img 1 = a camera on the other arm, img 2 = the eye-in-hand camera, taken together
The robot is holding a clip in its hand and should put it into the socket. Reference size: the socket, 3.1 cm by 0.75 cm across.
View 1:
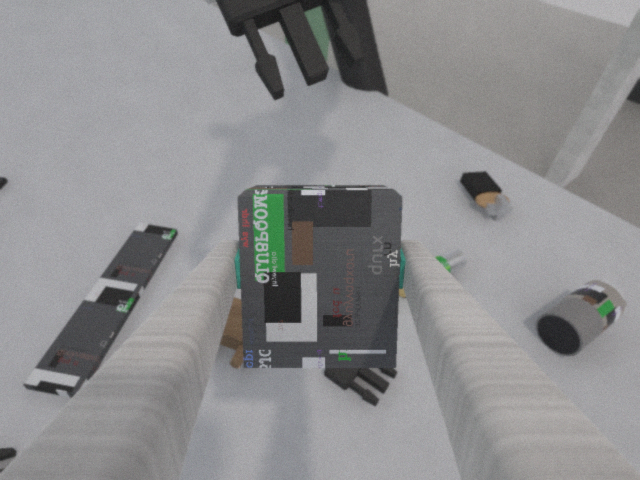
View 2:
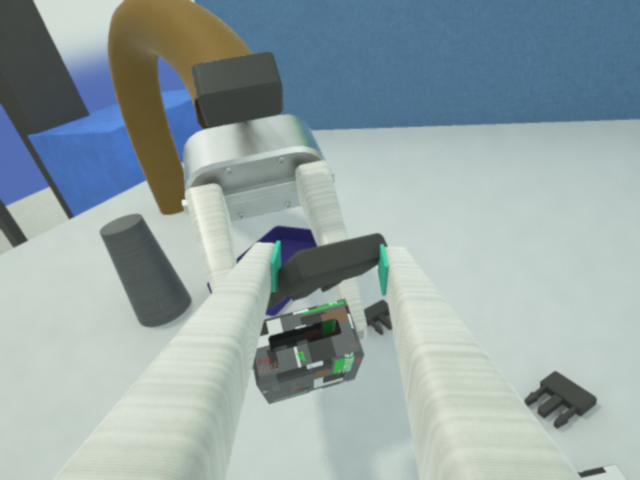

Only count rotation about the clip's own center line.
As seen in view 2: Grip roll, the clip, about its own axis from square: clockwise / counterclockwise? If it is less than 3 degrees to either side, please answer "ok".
counterclockwise
